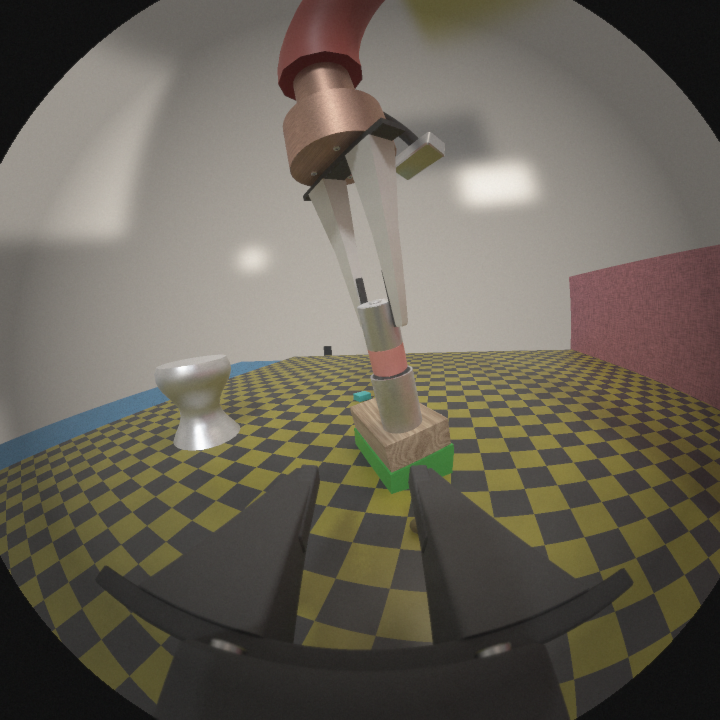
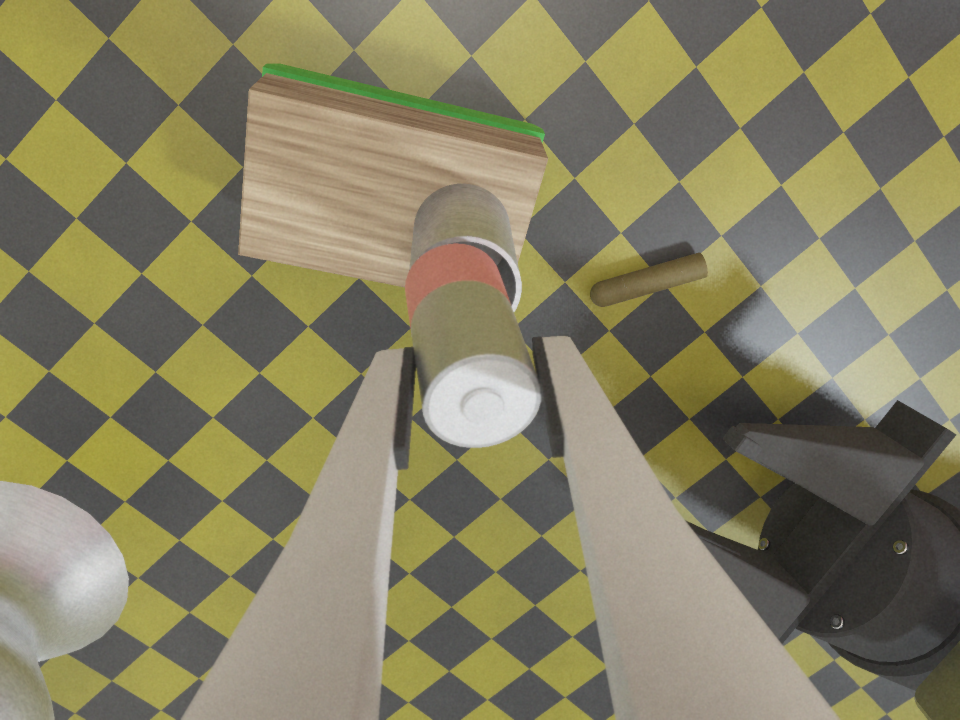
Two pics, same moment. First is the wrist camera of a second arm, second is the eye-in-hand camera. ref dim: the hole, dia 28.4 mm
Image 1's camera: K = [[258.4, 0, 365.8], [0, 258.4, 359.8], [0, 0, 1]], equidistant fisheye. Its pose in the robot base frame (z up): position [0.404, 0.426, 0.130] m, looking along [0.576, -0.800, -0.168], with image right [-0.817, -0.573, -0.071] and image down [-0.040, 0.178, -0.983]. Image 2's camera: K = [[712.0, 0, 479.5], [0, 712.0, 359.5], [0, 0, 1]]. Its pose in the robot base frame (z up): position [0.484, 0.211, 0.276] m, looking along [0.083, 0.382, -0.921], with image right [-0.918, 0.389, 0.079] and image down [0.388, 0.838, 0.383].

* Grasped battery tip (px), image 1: (390, 368)
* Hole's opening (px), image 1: (391, 372)
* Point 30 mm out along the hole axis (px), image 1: (382, 332)
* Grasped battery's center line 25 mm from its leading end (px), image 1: (383, 337)
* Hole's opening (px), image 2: (464, 289)
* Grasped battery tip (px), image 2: (453, 286)
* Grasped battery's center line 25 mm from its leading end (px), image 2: (466, 338)
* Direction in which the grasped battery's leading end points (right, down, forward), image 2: [-0.16, -0.59, 0.79]
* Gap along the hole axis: 1.8 mm
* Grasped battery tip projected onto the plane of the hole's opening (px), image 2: (452, 283)
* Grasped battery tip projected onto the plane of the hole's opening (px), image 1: (390, 371)
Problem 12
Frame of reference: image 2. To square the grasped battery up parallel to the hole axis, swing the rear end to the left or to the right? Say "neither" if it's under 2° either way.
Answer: Left
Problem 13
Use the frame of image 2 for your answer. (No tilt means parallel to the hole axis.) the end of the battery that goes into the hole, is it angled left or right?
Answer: left
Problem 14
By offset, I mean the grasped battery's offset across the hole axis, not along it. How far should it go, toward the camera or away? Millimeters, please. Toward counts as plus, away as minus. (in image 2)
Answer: -2.0 mm
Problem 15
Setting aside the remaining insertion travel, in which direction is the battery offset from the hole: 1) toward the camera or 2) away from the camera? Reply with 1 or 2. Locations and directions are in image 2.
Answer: 1
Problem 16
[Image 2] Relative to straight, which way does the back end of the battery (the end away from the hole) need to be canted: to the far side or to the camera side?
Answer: Camera side
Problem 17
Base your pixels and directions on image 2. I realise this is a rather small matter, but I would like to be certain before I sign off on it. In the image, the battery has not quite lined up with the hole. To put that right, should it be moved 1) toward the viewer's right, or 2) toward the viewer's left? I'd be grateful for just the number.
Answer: 1
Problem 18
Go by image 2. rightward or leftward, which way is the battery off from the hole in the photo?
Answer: leftward
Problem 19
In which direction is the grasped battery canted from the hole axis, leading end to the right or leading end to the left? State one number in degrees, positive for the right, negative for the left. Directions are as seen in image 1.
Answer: -1
